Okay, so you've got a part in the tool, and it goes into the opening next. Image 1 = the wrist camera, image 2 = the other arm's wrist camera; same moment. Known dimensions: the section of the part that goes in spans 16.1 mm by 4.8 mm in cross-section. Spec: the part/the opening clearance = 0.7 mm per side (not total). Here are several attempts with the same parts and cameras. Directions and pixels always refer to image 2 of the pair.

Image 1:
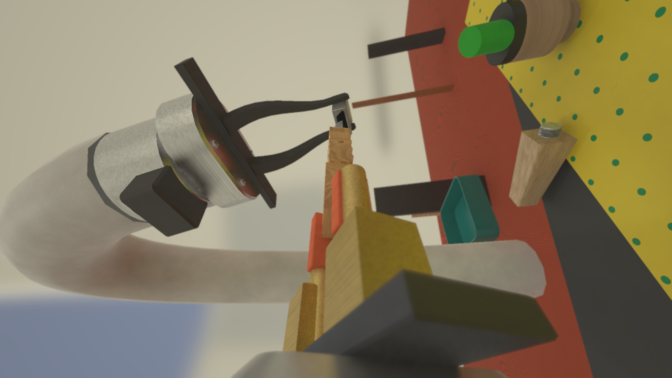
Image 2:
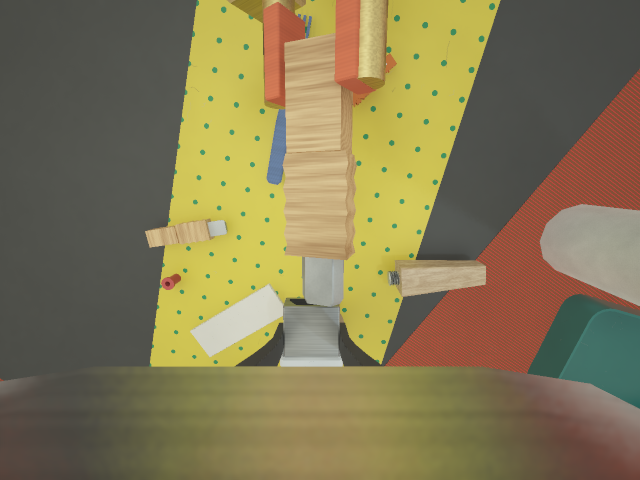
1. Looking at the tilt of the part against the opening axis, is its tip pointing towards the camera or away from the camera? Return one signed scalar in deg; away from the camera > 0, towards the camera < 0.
0
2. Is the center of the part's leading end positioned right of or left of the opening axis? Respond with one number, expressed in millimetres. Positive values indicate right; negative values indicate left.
3.4

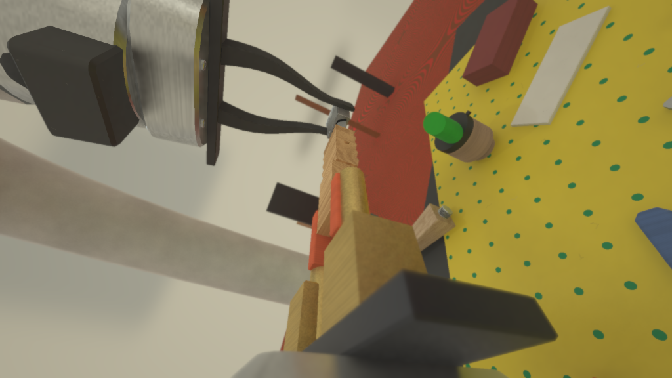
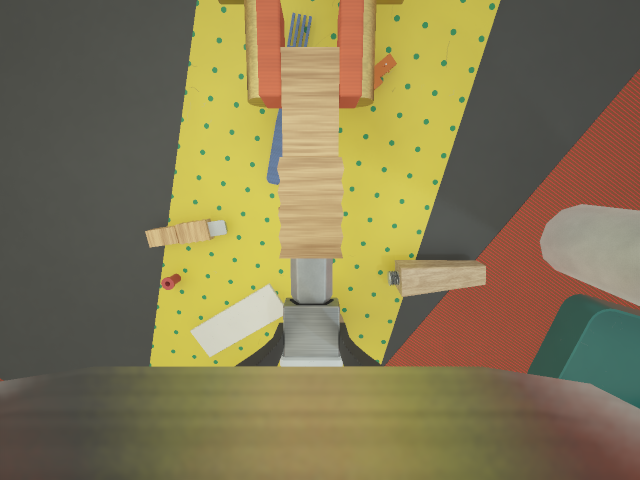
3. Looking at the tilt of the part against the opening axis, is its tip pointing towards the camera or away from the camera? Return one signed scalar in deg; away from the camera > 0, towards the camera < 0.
0
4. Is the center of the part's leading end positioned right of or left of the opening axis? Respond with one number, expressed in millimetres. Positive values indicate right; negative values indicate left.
0.0
